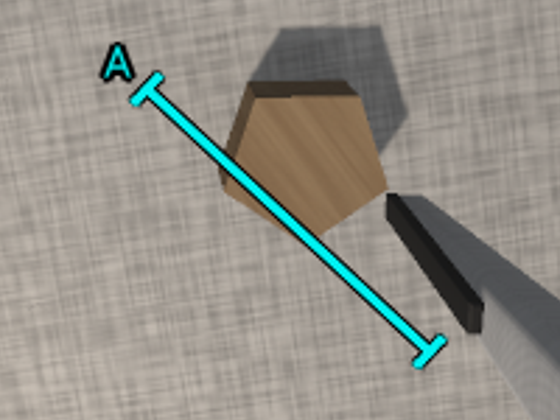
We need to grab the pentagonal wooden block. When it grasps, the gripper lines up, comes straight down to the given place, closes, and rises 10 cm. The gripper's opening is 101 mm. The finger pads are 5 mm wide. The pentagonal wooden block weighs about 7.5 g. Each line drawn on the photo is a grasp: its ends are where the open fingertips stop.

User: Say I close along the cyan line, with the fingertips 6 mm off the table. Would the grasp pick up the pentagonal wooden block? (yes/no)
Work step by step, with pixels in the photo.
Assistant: Open fingertips: [146, 89] and [429, 351]
Way in: clear.
The fingers overlap it by 6 mm from their tips.
They meet a corner or a slope.
That's too steep for friction to hold.
Answer: no
